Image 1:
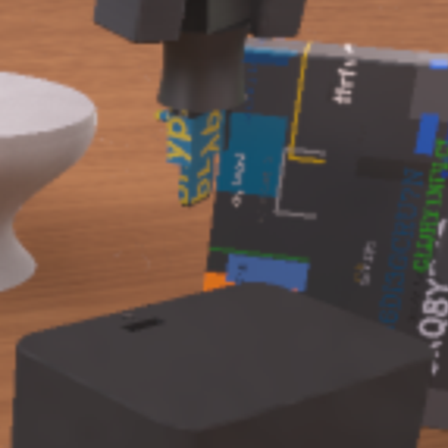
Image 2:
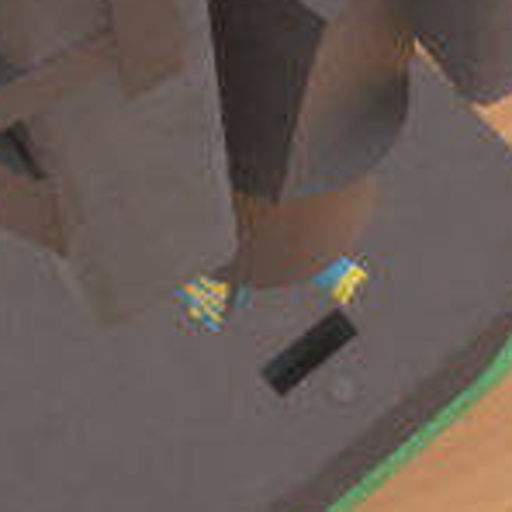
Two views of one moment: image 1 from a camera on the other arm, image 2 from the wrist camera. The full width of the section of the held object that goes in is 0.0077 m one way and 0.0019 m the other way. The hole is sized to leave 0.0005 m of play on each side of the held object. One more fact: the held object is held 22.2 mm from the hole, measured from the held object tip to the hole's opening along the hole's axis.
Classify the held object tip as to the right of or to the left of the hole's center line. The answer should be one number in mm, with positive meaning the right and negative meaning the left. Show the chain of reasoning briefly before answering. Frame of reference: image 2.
Tip at (233, 292), hole at (309, 351)
Gap along the axis ≈ 22.2 mm
Pushed straight in, it lands at (227, 371)
Its miss has a component of 82.2 px to the left
Scale that way ≈ 11.92 px/mm
Offset = 82.2 / 11.92 = 6.9 mm
So: -6.9
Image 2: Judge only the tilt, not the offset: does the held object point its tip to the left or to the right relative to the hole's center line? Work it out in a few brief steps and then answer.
Tip at (233, 292)
30 mm back along its center line: (281, 85)
If it were straight, that would be at (244, 131)
The difference has a component of 37.7 px to the right
At about 17.88 px/mm, that's 37.7 / 17.88 = 2.1 mm
Its upper end leans asin(2.1 / 30) = 4° that way, so its tip points to the left
So: left
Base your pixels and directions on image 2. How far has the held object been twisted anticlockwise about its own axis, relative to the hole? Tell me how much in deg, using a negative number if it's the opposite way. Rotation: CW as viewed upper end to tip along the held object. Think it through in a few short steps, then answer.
Across its tip, its midline runs from (225, 285) to (241, 298)
Matched to the hole, that would run from (227, 284) to (239, 299)
So it's rolled about 11° anticlockwise
So: 11
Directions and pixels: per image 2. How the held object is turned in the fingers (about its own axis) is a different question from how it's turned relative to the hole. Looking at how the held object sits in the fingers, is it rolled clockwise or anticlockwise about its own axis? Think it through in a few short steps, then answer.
Across its tip, its midline runs from (225, 285) to (241, 298)
Square in the fingers, that would run from (228, 284) to (238, 300)
So it's rolled about 19° anticlockwise
So: anticlockwise
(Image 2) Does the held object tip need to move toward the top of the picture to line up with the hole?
yes
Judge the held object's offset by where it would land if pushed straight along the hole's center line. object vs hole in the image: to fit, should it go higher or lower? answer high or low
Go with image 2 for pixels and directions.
high
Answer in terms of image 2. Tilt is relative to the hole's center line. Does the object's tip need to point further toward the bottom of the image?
No
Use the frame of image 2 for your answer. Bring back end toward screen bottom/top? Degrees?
Toward screen bottom, 6°
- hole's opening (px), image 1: (144, 324)
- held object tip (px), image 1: (195, 201)
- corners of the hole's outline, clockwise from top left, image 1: (120, 326), (156, 317), (167, 322), (131, 331)
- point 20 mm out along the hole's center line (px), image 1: (154, 215)
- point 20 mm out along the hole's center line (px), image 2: (326, 279)
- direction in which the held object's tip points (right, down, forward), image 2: [-0.06, 0.53, 0.85]
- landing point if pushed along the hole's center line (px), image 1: (181, 323)
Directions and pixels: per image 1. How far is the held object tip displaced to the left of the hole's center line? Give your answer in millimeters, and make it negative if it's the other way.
-6.7
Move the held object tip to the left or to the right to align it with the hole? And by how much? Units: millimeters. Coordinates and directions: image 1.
left, 6.7 mm
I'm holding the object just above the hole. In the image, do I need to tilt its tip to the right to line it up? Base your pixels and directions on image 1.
No
